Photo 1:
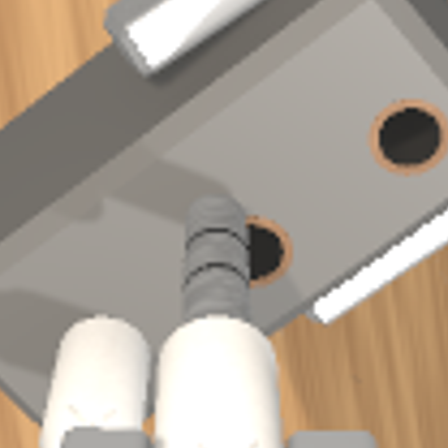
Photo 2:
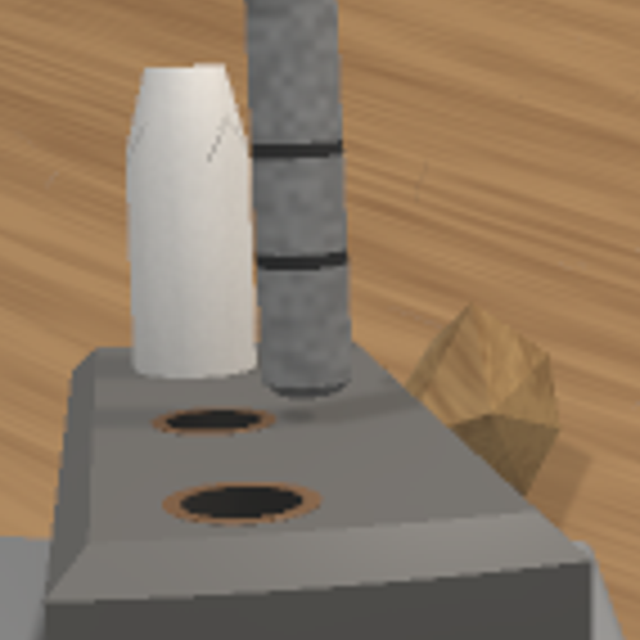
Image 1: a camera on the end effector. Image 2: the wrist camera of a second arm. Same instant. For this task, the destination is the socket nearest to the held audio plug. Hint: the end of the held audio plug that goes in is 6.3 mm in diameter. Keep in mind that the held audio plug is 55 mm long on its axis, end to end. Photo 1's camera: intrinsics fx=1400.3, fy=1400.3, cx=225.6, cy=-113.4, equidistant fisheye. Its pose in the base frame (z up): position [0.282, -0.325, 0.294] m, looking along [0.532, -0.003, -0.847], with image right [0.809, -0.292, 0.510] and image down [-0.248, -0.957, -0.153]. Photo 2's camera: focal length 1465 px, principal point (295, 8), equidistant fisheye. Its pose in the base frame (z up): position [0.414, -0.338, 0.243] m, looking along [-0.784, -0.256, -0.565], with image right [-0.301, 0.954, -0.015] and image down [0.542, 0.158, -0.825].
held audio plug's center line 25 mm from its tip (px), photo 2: (291, 32)
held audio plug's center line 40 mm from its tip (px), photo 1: (218, 432)
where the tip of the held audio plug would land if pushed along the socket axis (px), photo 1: (216, 208)
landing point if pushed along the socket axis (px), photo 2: (308, 416)
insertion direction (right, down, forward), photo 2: [0.03, 1.00, -0.06]
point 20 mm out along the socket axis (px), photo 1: (254, 347)
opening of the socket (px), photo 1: (252, 252)
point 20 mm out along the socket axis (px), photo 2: (203, 134)
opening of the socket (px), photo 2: (213, 421)
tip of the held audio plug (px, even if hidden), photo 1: (215, 216)
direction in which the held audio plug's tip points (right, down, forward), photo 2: [0.04, 1.00, -0.05]
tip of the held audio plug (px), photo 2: (307, 391)
